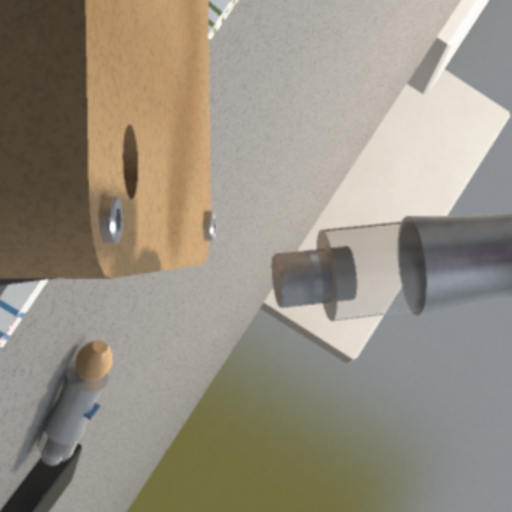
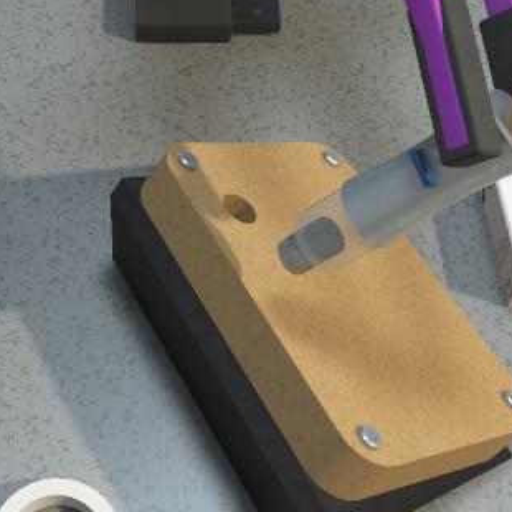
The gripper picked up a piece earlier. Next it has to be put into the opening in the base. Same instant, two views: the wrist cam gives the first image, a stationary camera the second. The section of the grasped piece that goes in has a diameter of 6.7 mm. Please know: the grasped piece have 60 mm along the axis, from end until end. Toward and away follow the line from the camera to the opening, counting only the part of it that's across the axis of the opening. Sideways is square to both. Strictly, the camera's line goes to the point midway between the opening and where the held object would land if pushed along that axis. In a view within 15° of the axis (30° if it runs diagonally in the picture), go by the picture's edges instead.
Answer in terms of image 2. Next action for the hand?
Swing the piece's back end 16° to the left and 2° further from the camera, pivoting on its tip. Move the piece 12.5 mm to the left and 21.8 mm further from the camera. Then guide it straight in.
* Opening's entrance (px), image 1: (130, 162)
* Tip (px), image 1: (276, 281)
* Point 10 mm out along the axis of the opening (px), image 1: (229, 162)
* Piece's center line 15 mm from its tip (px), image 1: (396, 267)
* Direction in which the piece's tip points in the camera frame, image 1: [-0.95, 0.12, -0.27]
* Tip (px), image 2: (290, 257)
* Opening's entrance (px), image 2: (239, 208)
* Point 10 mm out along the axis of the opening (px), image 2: (267, 173)
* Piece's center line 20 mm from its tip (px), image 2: (382, 204)
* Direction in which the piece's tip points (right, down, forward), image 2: [-0.63, 0.50, 0.60]
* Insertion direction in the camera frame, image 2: [-0.46, 0.70, 0.54]
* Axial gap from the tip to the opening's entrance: 12.7 mm
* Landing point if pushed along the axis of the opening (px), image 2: (250, 304)
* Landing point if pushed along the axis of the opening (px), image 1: (170, 281)
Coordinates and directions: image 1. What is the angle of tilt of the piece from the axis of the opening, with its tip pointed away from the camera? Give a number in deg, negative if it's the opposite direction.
-15
